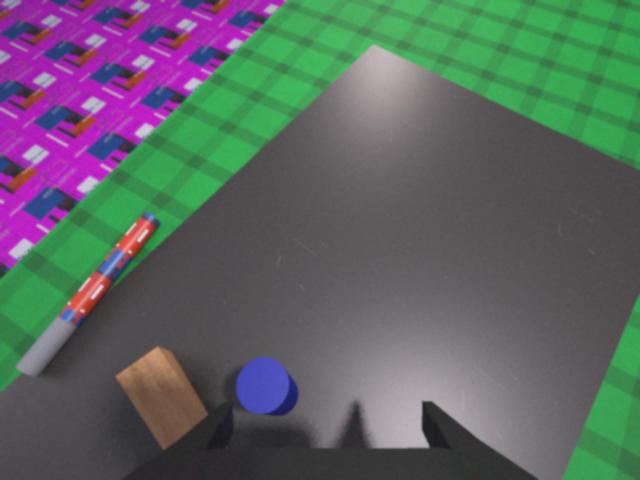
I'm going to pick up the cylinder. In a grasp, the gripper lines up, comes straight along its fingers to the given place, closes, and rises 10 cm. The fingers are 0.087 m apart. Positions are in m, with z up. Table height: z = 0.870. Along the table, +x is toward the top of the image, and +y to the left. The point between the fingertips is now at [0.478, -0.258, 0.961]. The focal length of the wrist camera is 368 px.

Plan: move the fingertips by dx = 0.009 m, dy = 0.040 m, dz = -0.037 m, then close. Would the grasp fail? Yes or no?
No

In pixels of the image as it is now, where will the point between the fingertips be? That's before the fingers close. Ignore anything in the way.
[255, 398]

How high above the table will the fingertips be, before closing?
0.053 m
